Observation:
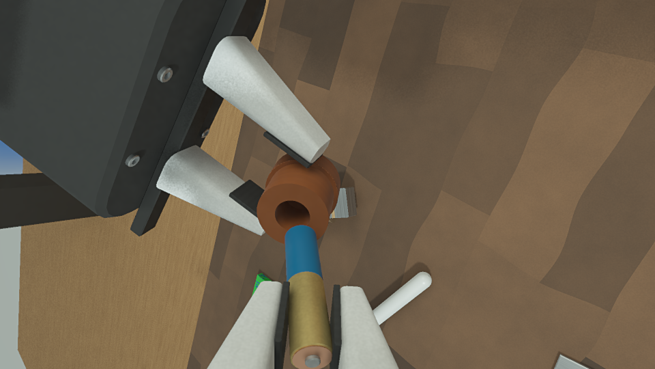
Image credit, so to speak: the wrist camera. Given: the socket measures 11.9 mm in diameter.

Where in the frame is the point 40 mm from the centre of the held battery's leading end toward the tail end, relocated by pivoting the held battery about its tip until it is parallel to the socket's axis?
(269, 333)
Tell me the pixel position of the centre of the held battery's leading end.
(300, 236)
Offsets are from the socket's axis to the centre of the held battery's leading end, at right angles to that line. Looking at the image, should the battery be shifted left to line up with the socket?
Yes
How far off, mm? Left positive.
-4.9 mm
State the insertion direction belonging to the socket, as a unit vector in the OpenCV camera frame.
[0.14, -0.46, 0.88]
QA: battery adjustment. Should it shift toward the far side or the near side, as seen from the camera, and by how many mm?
Near side, 5.8 mm
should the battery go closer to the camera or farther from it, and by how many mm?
closer to the camera, 5.8 mm
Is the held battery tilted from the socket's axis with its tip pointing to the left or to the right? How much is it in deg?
left, 15°
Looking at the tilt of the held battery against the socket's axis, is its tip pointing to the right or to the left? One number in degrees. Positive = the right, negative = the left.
-15
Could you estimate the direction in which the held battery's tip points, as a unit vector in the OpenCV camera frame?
[-0.11, -0.54, 0.84]
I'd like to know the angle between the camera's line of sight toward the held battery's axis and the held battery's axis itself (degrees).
40°
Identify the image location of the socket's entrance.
(292, 216)
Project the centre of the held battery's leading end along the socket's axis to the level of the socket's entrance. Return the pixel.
(301, 234)
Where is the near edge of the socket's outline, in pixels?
(297, 201)
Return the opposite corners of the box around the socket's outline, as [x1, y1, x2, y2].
[274, 200, 310, 231]
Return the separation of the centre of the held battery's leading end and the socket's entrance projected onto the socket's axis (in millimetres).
1.3 mm
